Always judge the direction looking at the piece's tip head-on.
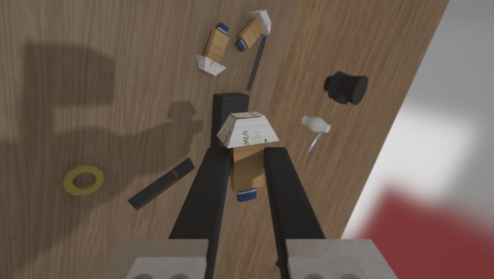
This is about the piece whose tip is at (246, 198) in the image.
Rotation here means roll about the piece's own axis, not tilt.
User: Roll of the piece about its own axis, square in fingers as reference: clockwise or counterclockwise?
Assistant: clockwise
